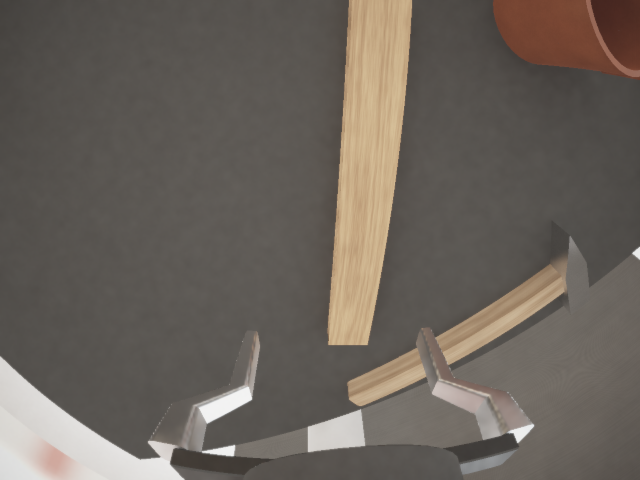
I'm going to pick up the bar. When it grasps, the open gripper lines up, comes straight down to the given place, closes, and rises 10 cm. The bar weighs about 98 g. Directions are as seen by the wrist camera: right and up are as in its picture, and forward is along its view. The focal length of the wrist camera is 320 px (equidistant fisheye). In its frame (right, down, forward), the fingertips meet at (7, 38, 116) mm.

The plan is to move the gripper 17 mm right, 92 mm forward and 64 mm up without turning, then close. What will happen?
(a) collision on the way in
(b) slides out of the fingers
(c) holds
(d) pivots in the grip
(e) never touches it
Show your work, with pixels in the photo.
Open fingertips: (310, 199) and (402, 200)
Their height above the table: 11 mm
Way in: clear.
The fingers overlap it by 8 mm from their tips.
Width at the pads: 33 mm
Once gripped, the pads press on it head-on.
Weight: about 98 g
Center of mass: (364, 197), 2 mm horizontally from the middle of where it's gripped
The pads can hold that.
Answer: c

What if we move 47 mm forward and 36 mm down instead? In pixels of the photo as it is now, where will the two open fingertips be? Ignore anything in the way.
(277, 374) and (388, 372)

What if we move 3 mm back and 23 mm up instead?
(255, 279) and (423, 278)

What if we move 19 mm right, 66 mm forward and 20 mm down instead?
(313, 338) and (414, 335)

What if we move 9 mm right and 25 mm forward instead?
(288, 323) and (419, 320)

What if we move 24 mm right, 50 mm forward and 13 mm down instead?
(321, 335) and (431, 331)

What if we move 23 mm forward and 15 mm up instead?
(267, 291) and (404, 290)

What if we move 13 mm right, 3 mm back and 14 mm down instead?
(293, 377) and (447, 369)

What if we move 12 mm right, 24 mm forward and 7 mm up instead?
(295, 309) and (428, 306)
